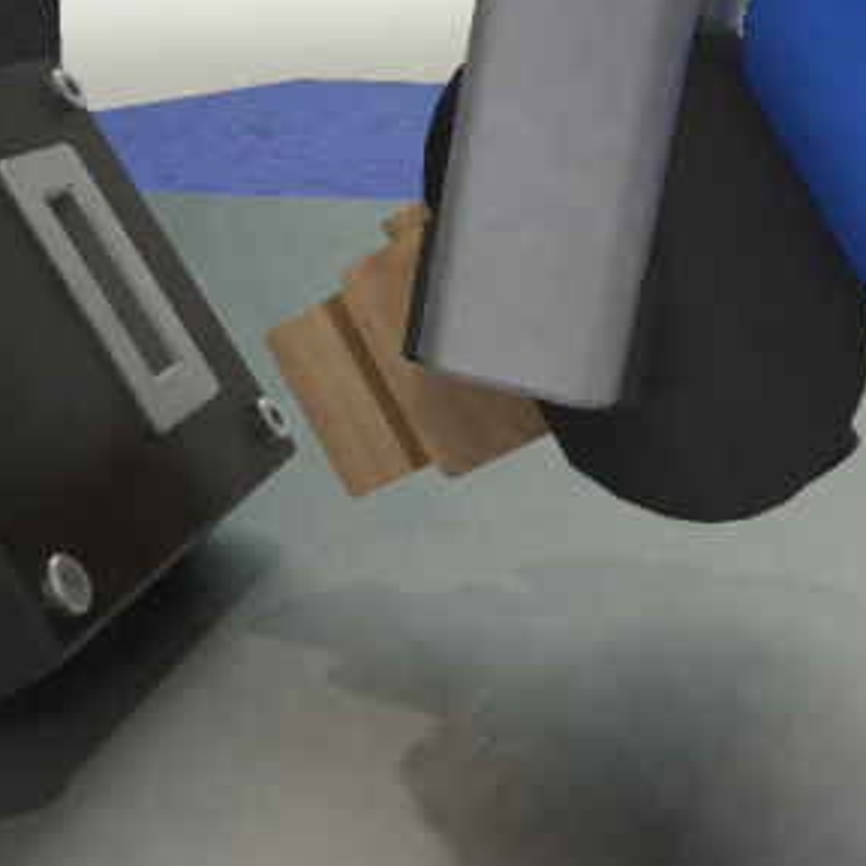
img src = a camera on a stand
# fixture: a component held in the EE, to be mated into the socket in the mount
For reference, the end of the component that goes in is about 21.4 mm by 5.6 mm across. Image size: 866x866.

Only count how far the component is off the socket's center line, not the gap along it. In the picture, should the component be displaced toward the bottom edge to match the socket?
No

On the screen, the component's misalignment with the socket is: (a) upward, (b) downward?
(b) downward

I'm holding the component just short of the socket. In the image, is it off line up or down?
down

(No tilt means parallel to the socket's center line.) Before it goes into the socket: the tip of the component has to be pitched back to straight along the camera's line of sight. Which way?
Away from the lens

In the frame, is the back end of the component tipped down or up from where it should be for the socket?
down

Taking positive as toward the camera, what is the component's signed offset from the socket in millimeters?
-10 mm

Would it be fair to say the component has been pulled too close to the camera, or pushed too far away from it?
pushed
